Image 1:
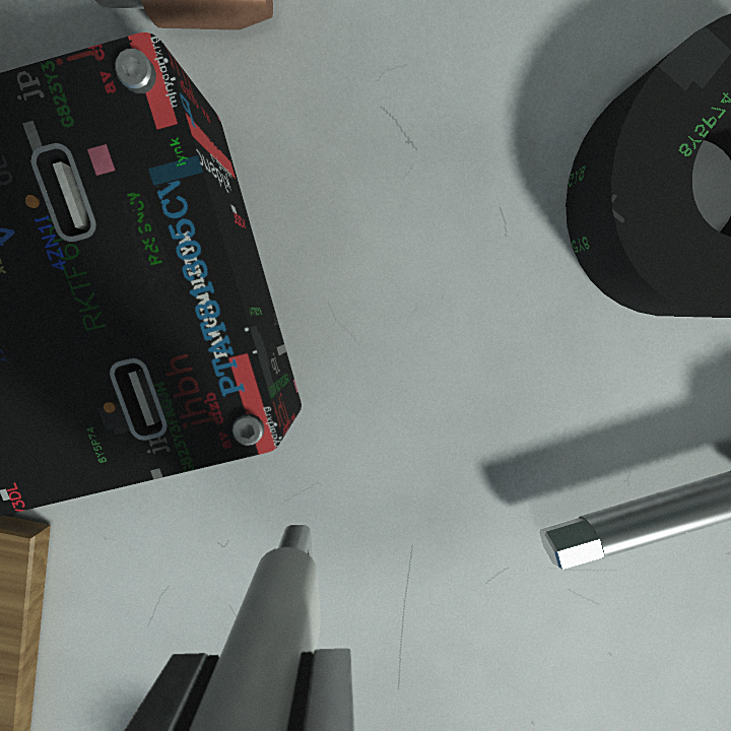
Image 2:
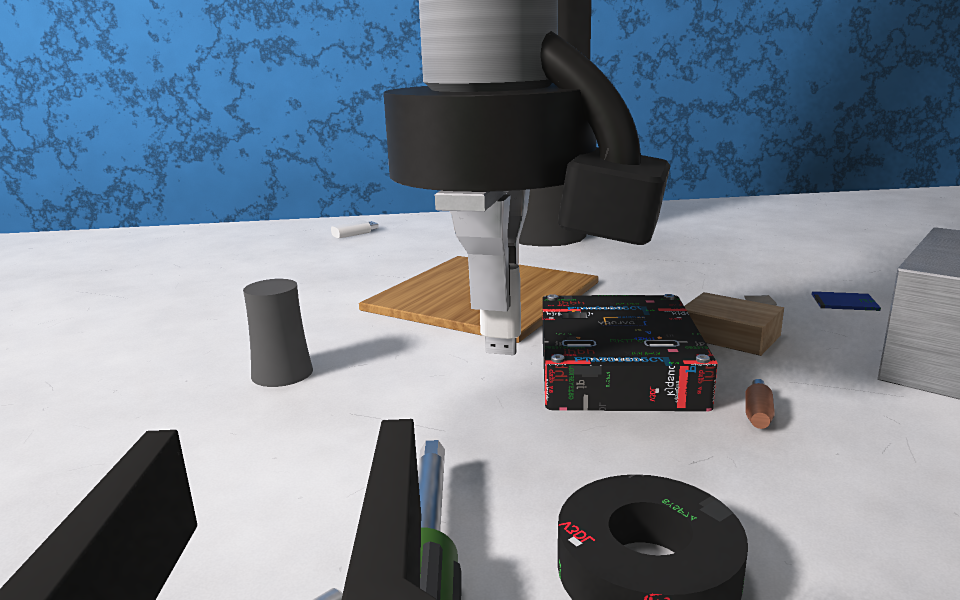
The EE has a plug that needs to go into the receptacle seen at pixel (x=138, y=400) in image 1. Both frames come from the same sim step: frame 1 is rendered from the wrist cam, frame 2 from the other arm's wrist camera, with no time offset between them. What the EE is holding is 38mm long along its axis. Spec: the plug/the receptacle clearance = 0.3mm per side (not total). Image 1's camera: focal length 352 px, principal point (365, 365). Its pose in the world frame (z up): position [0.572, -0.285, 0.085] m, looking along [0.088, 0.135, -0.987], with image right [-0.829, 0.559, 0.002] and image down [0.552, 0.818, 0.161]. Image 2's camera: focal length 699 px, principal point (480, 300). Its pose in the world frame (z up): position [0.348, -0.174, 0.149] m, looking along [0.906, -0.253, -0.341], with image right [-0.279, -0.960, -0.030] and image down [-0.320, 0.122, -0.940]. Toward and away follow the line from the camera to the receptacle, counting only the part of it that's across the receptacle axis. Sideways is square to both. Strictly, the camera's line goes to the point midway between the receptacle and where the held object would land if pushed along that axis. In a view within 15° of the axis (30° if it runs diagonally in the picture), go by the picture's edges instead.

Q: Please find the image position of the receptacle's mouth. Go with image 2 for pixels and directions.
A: (579, 343)

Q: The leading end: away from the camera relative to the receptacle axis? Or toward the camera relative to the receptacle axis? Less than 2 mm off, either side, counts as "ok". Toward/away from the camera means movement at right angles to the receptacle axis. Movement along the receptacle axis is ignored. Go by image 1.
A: ok

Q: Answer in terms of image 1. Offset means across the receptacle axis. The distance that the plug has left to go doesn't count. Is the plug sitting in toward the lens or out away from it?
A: out

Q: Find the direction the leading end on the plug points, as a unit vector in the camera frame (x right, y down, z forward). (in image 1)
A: [0.00, -0.16, 0.99]

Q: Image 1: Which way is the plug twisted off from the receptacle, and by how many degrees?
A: Clockwise, 12°

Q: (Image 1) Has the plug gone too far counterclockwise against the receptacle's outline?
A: No

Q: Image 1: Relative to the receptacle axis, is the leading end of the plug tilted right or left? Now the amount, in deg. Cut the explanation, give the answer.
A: 0°

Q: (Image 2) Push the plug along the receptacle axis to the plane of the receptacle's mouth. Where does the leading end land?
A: (501, 364)

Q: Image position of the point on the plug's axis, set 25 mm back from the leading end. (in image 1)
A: (259, 711)

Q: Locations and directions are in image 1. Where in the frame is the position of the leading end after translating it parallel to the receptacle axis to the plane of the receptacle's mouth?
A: (304, 537)

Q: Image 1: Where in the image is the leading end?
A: (299, 556)

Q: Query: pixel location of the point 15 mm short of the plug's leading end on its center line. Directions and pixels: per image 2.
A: (500, 319)

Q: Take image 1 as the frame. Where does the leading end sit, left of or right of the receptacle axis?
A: right

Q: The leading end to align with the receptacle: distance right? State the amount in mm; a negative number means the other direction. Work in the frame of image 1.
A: -40.9

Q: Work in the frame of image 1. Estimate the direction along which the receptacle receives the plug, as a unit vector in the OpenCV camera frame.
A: [0.00, -0.16, 0.99]

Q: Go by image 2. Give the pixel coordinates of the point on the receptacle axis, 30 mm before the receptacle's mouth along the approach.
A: (580, 280)

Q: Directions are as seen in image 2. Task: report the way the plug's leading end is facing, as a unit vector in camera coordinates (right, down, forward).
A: [0.03, 0.94, 0.34]

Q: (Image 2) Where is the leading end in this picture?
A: (501, 352)

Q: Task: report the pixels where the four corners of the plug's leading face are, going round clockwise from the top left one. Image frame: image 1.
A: (283, 524), (310, 523), (314, 588), (289, 588)

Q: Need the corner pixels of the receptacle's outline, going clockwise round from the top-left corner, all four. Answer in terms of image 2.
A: (563, 340), (593, 340), (594, 345), (564, 345)
